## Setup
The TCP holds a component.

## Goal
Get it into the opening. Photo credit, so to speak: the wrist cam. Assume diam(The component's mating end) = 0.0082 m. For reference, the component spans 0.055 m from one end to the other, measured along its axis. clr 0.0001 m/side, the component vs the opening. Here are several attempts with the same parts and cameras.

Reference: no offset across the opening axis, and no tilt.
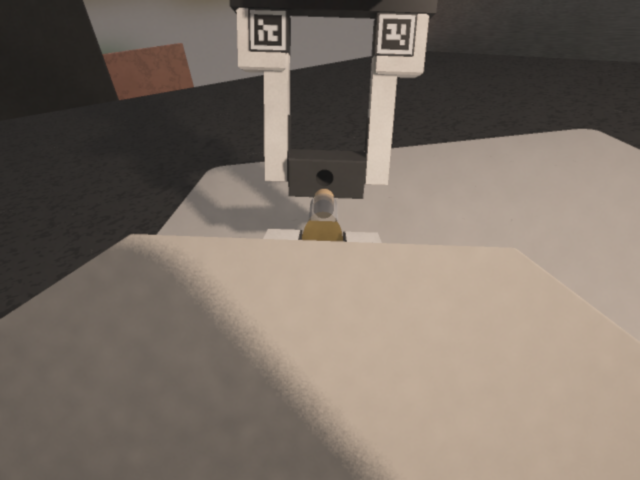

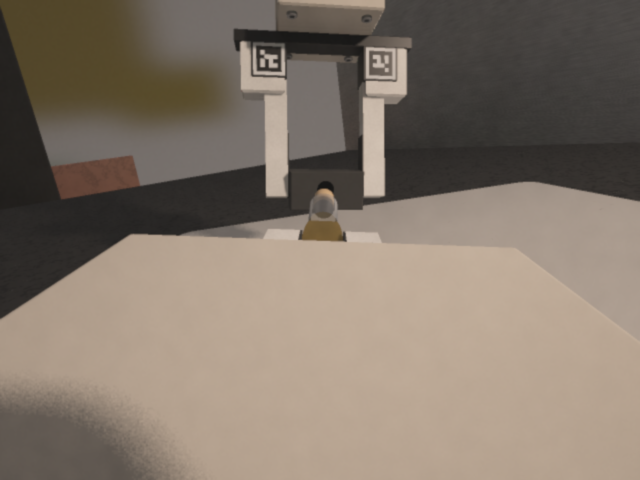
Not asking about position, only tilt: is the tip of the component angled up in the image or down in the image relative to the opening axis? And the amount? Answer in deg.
15° up
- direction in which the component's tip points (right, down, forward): [0.02, -0.49, 0.87]
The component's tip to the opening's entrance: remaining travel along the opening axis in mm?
Can't tell exactly from nearly end-on: about 19 to 39 mm. A side view would help.

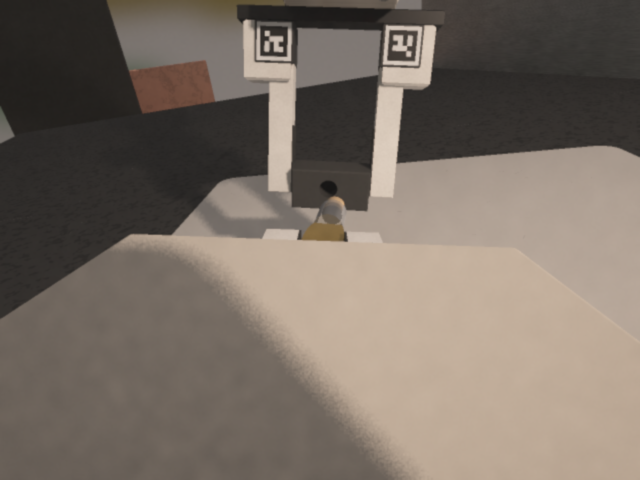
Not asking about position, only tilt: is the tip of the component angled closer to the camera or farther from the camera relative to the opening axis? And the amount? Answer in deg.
3° farther
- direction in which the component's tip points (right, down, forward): [0.14, -0.40, 0.90]
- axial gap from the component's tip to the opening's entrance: 18.8 mm

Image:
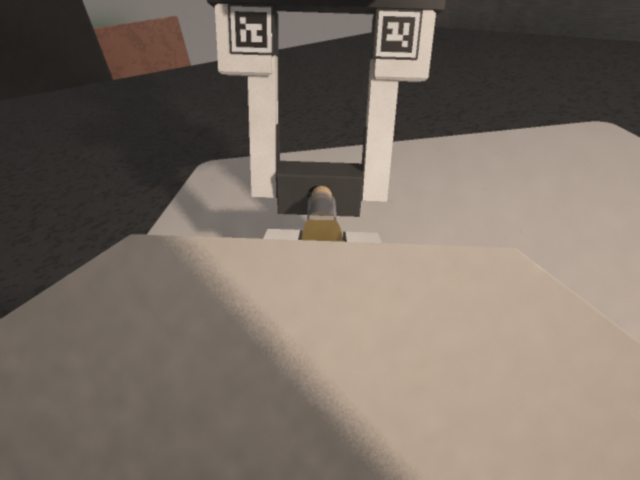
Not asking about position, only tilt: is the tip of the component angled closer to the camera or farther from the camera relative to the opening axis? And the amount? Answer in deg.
1° farther
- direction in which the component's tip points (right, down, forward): [0.00, -0.52, 0.85]
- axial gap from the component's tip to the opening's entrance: 3.1 mm

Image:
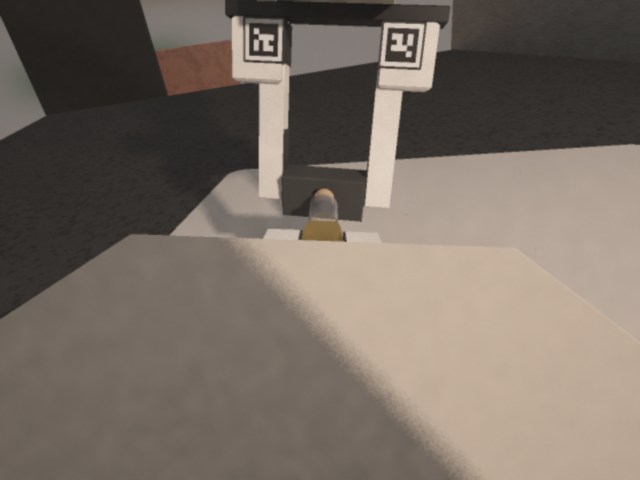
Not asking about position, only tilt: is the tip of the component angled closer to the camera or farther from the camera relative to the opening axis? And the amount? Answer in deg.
2° farther
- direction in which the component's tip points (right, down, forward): [0.02, -0.49, 0.87]
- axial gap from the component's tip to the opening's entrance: 7.2 mm

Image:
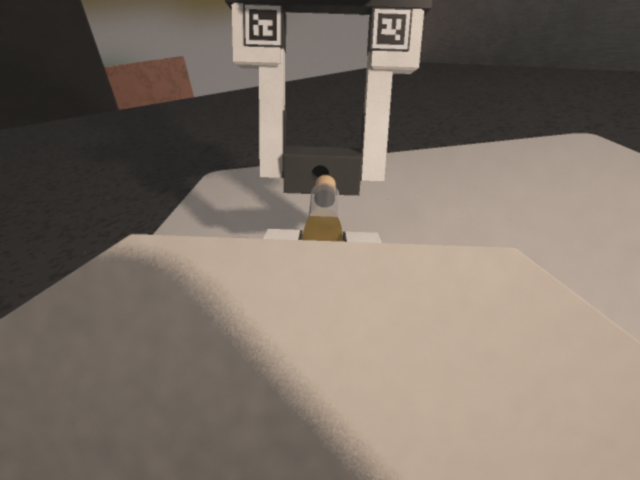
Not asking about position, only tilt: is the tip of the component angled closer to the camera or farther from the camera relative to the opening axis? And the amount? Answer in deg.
12° closer
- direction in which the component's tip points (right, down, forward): [0.04, -0.63, 0.77]
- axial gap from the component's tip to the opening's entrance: 23.2 mm

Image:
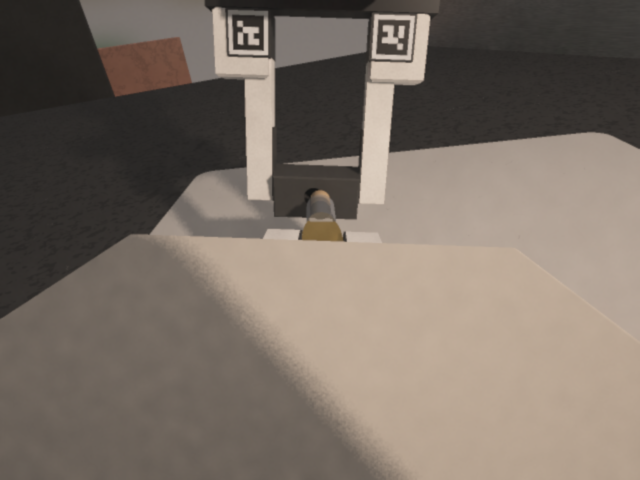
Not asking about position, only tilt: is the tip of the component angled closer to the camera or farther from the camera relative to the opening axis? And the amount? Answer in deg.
2° farther
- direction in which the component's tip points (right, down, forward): [-0.02, -0.47, 0.88]
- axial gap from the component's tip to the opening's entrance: 2.0 mm

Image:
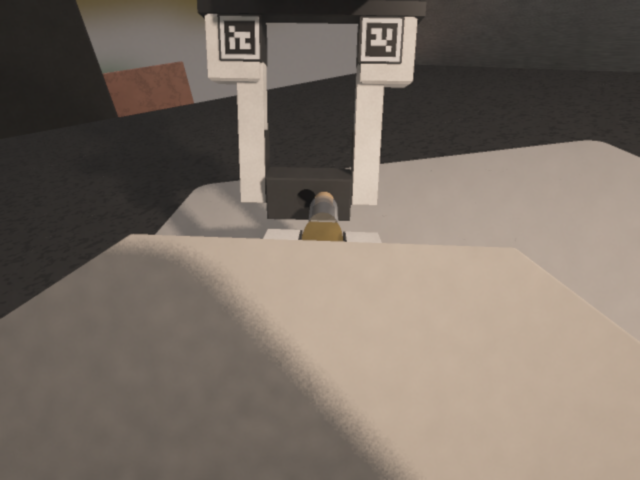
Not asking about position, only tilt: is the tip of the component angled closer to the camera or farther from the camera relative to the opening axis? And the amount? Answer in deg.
0°
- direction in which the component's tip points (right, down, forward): [0.02, -0.46, 0.89]
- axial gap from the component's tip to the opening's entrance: 2.0 mm
